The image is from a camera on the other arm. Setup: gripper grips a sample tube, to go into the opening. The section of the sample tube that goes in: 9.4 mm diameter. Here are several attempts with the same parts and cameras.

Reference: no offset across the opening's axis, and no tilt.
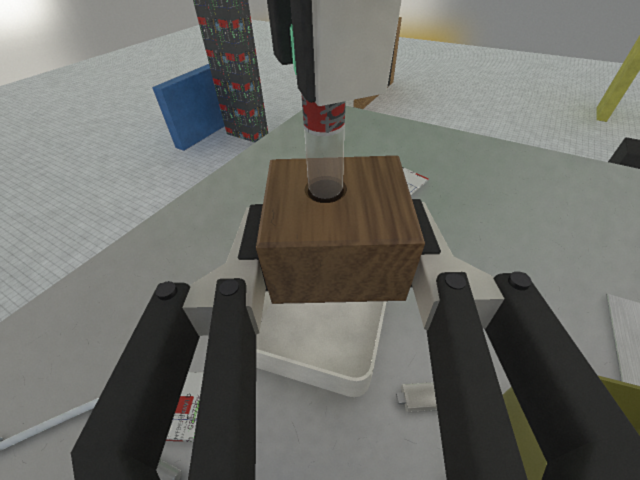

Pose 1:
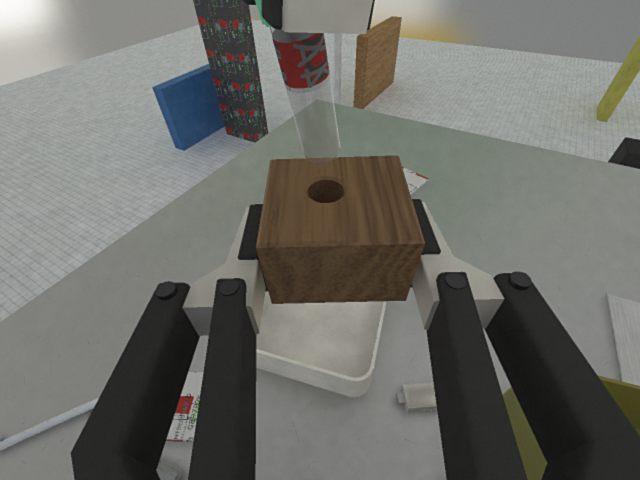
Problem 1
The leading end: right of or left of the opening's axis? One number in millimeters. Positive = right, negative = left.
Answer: -0.6
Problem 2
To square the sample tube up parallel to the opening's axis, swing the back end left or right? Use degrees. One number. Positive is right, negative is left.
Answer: 8.2
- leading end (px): (322, 152)
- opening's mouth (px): (325, 188)
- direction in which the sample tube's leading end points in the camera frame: [0.17, 0.57, 0.80]

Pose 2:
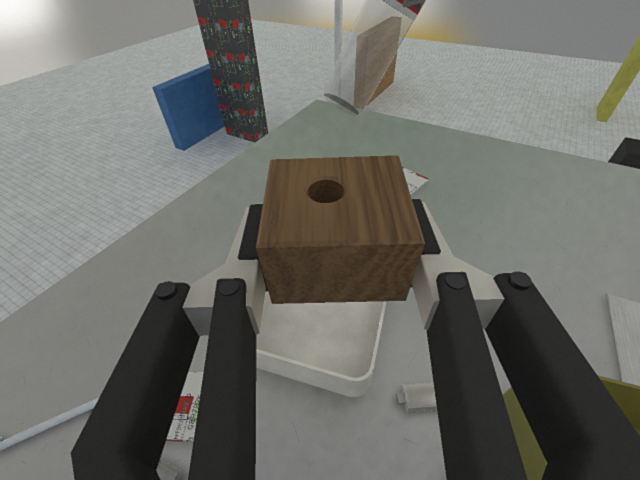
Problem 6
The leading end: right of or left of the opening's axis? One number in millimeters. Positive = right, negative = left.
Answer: 3.8
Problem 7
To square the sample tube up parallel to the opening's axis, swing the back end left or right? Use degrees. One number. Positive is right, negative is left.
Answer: -27.4
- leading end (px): (341, 104)
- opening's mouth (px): (325, 188)
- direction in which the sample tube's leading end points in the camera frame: [-0.44, 0.68, 0.59]

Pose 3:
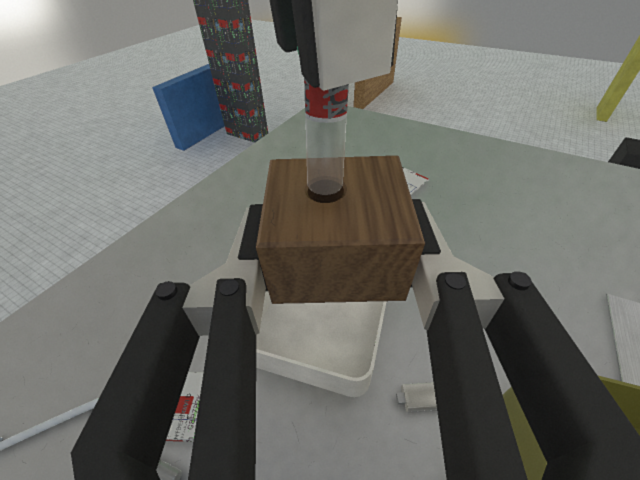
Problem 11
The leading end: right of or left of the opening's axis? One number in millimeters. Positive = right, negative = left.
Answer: -0.2
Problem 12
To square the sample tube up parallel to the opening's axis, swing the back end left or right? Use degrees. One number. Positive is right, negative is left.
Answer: -2.0
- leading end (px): (325, 186)
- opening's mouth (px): (325, 188)
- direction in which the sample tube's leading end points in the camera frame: [0.00, 0.75, 0.66]

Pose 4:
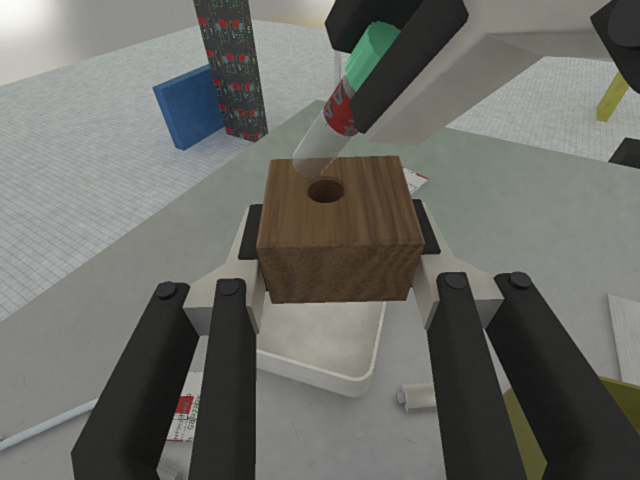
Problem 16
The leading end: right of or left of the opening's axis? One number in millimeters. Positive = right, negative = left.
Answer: -4.8
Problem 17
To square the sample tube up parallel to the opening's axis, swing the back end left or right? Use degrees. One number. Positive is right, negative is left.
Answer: -26.8
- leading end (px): (307, 164)
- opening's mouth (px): (325, 188)
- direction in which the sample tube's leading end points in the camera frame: [-0.44, 0.33, 0.84]
